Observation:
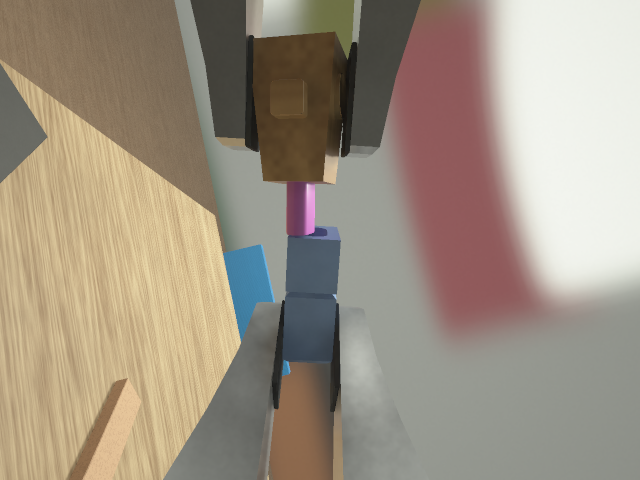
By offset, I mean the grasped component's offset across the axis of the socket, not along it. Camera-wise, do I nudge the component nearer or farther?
farther
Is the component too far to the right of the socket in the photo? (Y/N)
N
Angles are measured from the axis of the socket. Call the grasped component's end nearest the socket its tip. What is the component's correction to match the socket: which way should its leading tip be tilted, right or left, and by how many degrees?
Left, 2 degrees
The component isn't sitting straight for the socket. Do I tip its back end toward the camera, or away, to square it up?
Toward
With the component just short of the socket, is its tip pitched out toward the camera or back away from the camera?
Out toward the camera
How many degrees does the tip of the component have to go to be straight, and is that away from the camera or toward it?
6°, away from the camera
